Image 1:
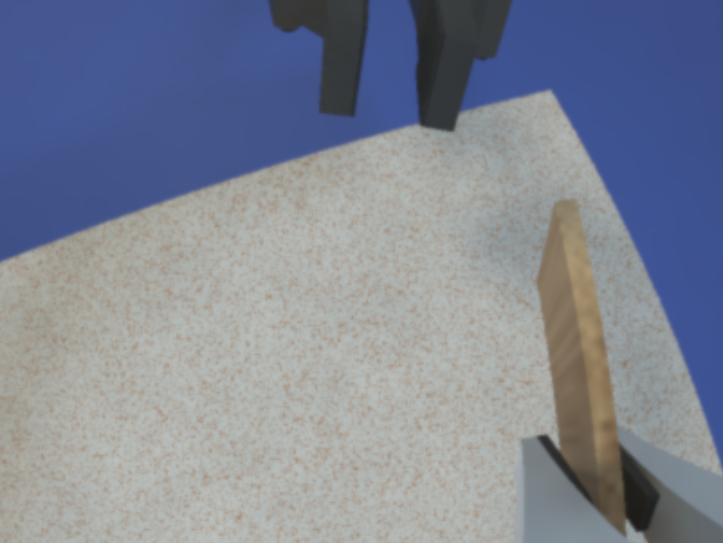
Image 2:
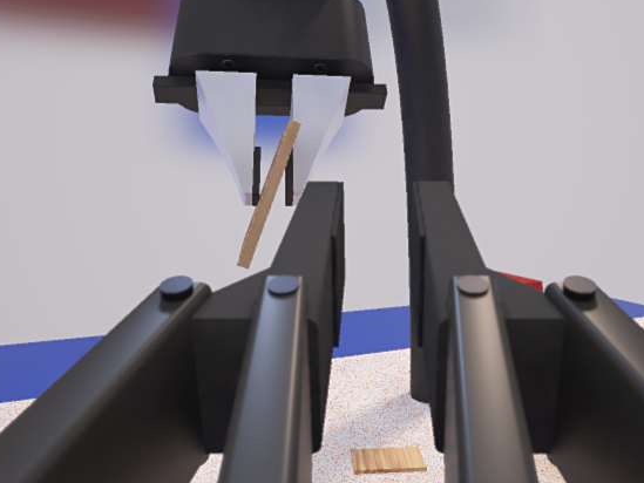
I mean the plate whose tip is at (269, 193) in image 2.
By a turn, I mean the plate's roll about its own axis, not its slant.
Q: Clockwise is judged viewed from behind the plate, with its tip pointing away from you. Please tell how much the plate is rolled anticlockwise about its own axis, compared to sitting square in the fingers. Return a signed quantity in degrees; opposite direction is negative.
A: 19
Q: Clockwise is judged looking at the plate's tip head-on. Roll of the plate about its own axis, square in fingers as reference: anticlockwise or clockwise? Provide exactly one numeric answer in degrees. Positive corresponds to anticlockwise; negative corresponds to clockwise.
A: -19
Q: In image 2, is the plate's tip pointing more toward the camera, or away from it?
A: Toward
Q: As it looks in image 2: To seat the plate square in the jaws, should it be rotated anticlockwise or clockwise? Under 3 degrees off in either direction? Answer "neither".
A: Anticlockwise
